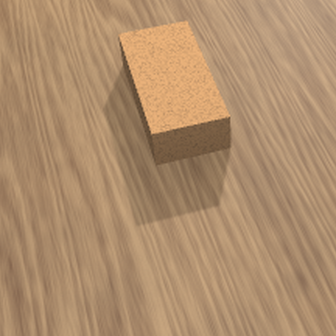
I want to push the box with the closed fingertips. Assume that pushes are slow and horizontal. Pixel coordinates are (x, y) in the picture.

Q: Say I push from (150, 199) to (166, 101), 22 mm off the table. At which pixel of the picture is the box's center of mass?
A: (172, 88)

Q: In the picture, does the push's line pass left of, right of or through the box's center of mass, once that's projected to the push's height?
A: Through it

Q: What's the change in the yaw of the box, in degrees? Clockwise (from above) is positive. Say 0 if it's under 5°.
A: 0
